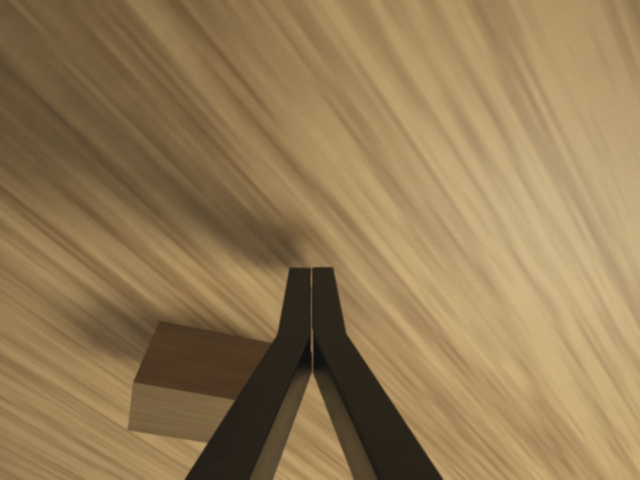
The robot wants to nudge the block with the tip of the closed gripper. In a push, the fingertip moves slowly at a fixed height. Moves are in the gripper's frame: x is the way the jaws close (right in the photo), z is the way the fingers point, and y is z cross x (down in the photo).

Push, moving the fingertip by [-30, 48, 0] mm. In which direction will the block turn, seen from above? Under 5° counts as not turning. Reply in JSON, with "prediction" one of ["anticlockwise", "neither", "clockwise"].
{"prediction": "clockwise"}
